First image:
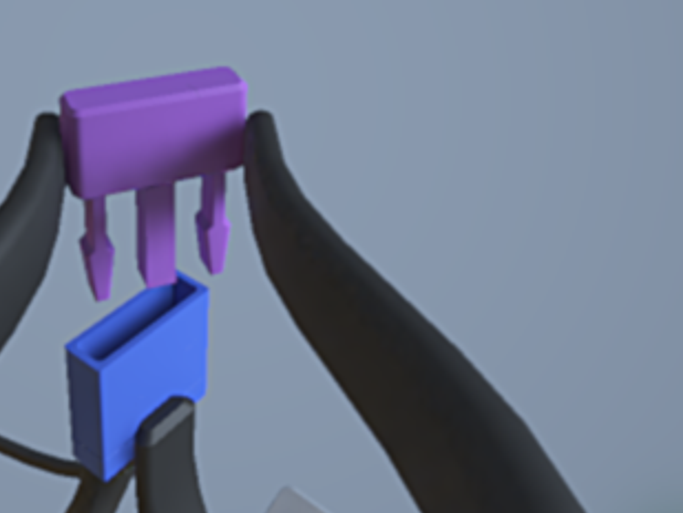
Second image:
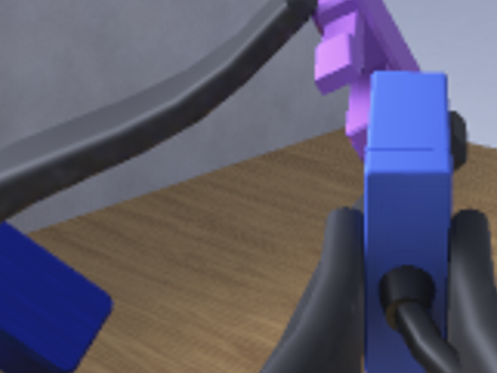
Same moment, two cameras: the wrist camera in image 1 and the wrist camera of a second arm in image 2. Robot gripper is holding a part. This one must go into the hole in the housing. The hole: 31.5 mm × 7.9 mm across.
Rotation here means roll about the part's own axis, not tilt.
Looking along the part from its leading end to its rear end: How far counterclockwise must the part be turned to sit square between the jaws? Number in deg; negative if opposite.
19

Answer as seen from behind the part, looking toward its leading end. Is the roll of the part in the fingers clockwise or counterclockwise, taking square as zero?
Counterclockwise

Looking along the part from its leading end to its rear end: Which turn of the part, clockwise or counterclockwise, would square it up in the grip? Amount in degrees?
19° counterclockwise

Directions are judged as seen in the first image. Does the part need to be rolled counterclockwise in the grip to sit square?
No
